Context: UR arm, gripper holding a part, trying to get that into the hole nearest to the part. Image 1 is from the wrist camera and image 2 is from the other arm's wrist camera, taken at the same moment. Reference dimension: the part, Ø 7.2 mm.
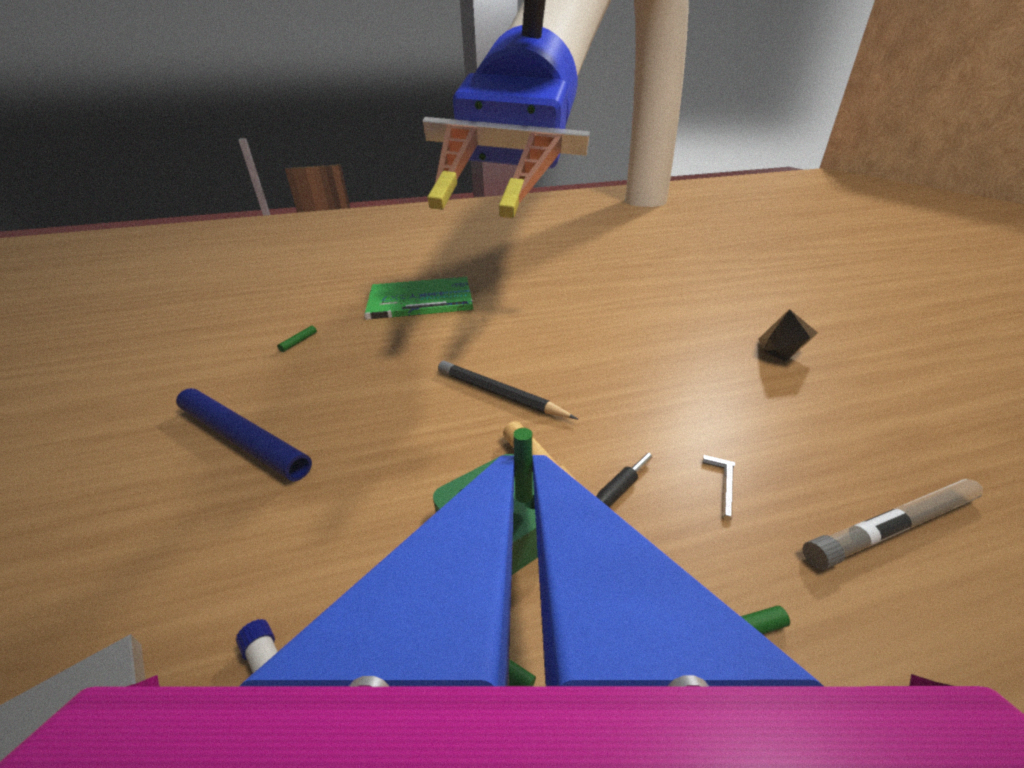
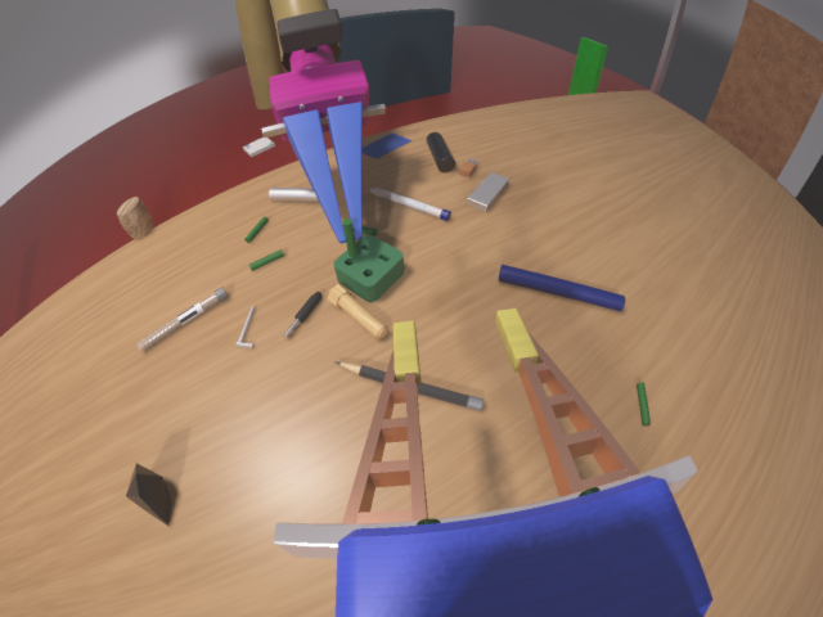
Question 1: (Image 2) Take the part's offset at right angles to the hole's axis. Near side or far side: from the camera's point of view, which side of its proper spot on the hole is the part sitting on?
Far side
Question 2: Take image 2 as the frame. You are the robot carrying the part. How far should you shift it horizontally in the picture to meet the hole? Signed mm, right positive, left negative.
-4.0 mm
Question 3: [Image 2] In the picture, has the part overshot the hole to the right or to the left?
It has overshot to the right.
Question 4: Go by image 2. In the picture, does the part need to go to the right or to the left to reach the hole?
It needs to go to the left.
